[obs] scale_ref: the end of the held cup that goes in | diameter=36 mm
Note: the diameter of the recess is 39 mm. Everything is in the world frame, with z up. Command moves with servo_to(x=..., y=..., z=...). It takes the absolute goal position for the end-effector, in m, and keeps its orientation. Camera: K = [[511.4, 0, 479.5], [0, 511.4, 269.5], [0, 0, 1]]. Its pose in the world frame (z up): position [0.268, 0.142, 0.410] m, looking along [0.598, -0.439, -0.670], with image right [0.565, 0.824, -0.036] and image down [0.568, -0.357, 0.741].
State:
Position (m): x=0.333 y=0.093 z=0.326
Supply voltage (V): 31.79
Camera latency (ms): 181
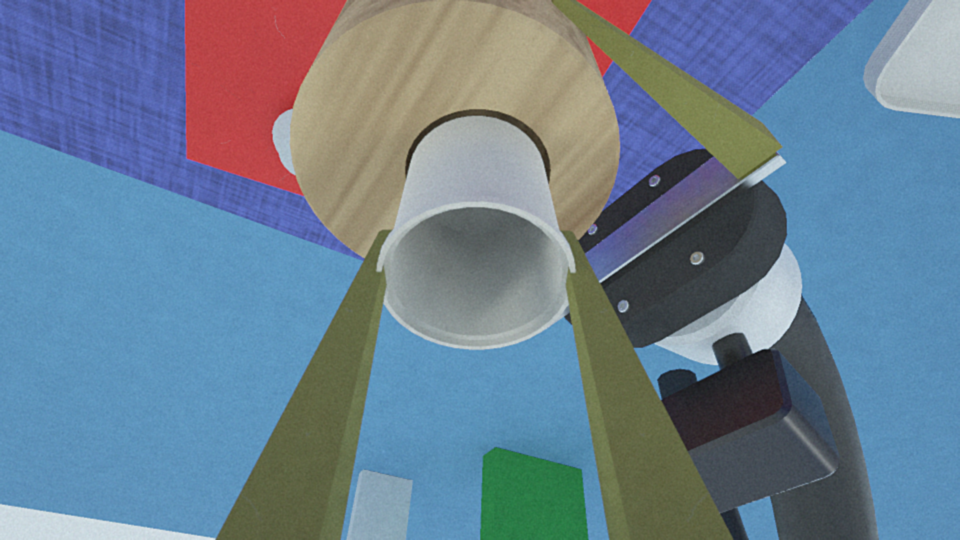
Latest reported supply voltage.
31.79 V
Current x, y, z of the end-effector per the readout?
x=0.333 y=0.093 z=0.326
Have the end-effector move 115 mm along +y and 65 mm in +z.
servo_to(x=0.333, y=0.208, z=0.391)
